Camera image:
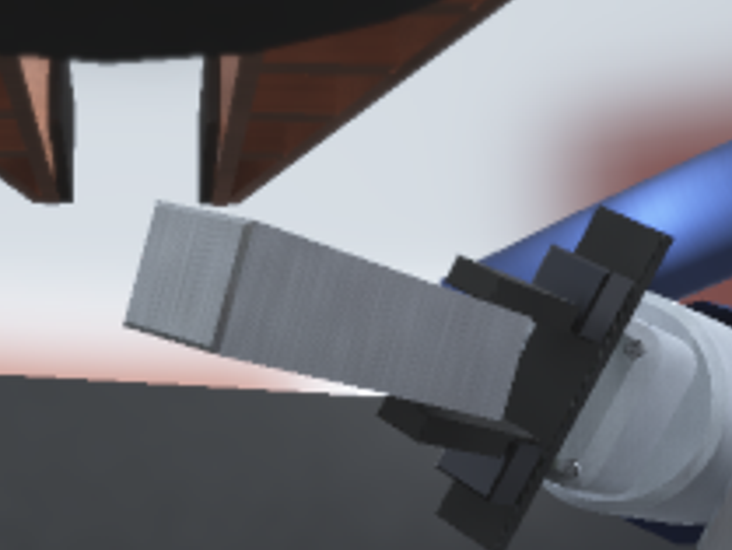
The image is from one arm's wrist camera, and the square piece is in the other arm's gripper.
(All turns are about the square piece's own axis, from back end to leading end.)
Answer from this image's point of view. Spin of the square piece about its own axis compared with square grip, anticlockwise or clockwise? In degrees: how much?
13 degrees anticlockwise
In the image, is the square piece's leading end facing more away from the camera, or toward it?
toward
